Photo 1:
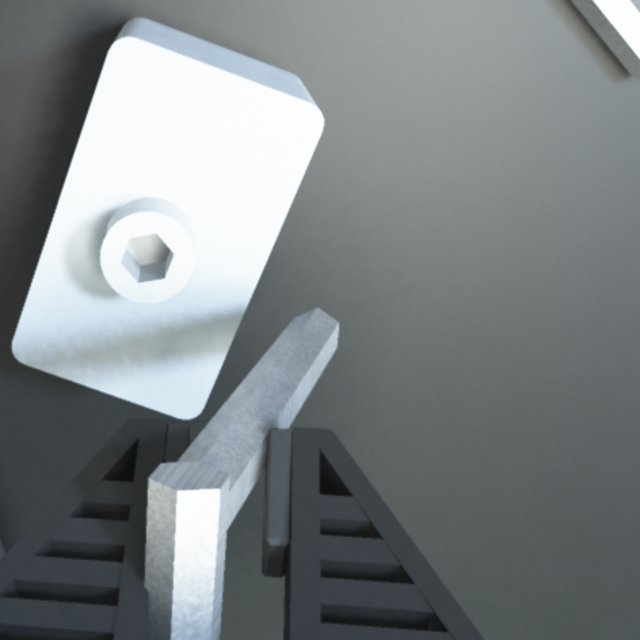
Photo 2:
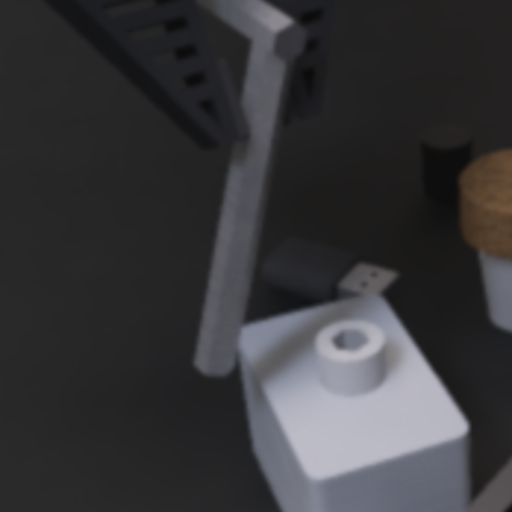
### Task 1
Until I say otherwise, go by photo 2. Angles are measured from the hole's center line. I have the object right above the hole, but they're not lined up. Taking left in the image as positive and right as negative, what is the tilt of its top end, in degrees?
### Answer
-16°

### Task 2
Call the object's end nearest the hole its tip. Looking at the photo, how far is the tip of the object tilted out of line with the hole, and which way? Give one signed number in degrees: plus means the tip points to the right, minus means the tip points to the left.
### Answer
-16°

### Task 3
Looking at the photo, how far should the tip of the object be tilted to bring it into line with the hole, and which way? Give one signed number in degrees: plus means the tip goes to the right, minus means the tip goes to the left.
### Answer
16°

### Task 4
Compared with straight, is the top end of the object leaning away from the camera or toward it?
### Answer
Away

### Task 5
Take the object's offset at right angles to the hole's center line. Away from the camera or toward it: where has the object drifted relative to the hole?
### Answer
Toward it

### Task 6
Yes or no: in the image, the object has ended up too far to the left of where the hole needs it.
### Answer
Yes

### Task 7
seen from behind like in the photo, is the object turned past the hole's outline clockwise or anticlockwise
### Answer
anticlockwise

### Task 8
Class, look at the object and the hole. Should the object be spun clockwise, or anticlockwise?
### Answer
clockwise
